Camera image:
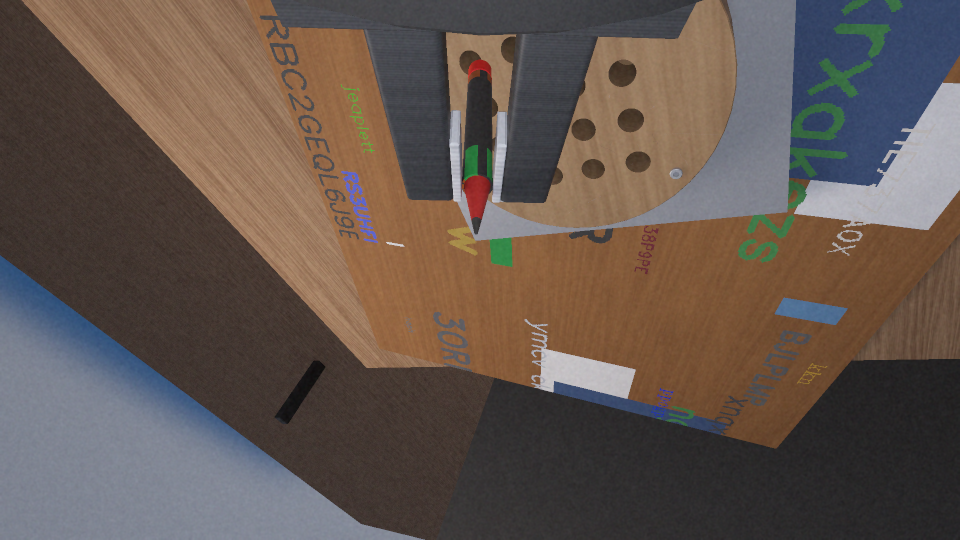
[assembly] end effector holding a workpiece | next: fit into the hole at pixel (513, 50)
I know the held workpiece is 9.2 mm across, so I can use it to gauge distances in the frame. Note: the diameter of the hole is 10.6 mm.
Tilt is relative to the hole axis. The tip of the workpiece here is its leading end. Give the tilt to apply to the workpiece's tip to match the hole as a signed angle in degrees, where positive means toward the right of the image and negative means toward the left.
+18°
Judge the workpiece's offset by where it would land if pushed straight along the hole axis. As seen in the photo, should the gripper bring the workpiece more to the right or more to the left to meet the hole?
It should bring it more to the right.
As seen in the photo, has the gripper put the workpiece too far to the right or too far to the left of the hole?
It has put it too far to the left.
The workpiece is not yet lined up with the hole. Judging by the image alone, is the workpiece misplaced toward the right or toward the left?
Toward the left
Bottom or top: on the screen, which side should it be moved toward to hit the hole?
top
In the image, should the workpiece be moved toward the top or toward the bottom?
Top
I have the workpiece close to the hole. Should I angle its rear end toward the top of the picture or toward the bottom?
Top
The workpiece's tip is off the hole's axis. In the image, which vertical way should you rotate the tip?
Down
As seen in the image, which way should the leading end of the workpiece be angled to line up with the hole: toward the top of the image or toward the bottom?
bottom
